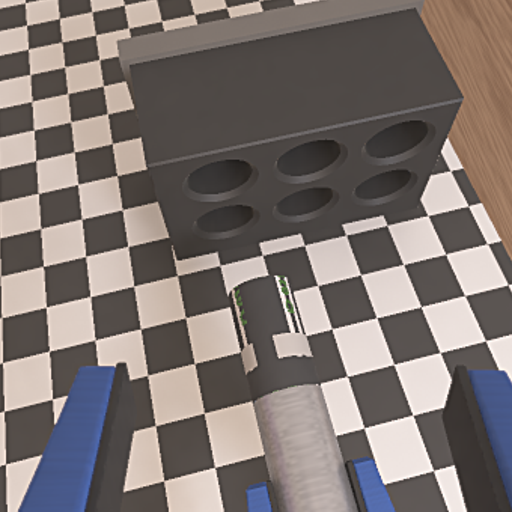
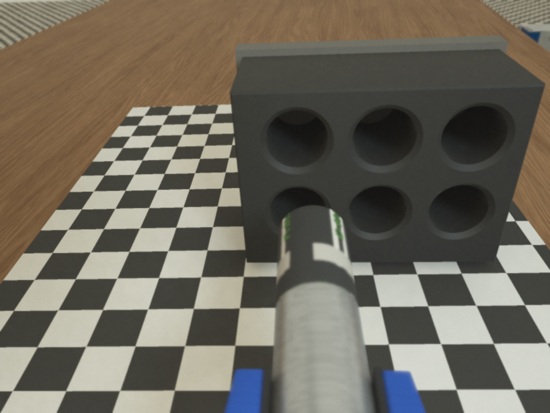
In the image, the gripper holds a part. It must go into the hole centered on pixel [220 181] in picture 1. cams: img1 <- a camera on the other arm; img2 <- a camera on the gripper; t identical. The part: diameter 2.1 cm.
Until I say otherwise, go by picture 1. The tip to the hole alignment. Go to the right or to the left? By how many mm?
3.8 mm left
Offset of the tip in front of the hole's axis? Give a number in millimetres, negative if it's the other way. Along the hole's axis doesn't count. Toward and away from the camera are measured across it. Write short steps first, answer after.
Picture 1: tip at x=258, y=288, hole at x=220, y=181
Picture 2: tip at x=312, y=232, hole at x=296, y=142
Let g be the gap along the axis, d the offset away from picture 1's camera, and s the offset to the right in picture 1
s ≈ 3.8 mm
In picture 1 it looks 37.0 mm out along the axis: 0.86 g + 0.5 d - 0.01 s = 37.0
In picture 2 it looks 28.1 mm out along the axis: 0.43 g + 0.9 d - 0.08 s = 28.1
Solving: g = 34.2 mm, d = 15.2 mm
So: -15.2
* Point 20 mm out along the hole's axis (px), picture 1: x=233, y=234
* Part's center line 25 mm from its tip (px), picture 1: x=278, y=364
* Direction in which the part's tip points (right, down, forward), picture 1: [-0.22, -0.81, 0.55]
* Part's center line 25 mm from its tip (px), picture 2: x=315, y=287
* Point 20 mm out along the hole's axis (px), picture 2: x=296, y=169
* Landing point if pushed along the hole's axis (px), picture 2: x=310, y=178
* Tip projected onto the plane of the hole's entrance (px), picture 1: x=236, y=200
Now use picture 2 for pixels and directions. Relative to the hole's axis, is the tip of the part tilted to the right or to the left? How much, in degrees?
1 degree left
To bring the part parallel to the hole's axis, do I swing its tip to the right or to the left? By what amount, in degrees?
1 degree right
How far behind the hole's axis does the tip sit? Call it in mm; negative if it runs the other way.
+15.0
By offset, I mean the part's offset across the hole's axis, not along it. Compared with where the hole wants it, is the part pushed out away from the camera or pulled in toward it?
Pushed out
